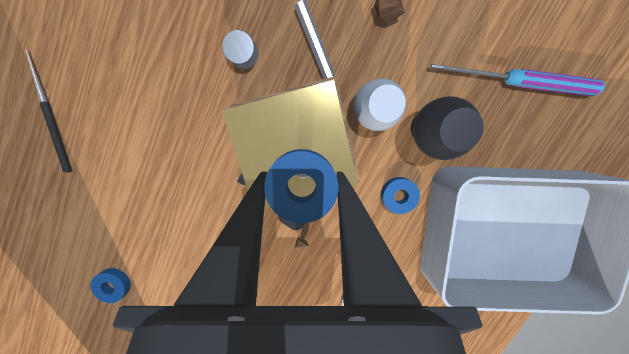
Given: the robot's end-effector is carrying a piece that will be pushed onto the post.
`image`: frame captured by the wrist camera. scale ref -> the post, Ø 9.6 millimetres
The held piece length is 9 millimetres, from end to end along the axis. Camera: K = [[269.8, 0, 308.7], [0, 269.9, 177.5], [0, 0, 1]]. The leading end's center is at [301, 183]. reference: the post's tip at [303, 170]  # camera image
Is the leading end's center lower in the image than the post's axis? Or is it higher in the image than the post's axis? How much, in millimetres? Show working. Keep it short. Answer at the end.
Leading end at [301, 183], post at [303, 170]
Gap along the axis ≈ 24.1 mm
Pushed straight on, it lands at [303, 173]
Its miss has a component of 2.9 px toward the bottom of the picture
Scale that way ≈ 1.74 px/mm
Offset = 2.9 / 1.74 = 1.7 mm
Answer: 1.7 mm lower
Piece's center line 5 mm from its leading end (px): [301, 186]
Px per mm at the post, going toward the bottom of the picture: 1.7
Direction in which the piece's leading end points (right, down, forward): [0.00, -0.21, 0.98]
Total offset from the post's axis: 1.7 mm
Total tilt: 0°
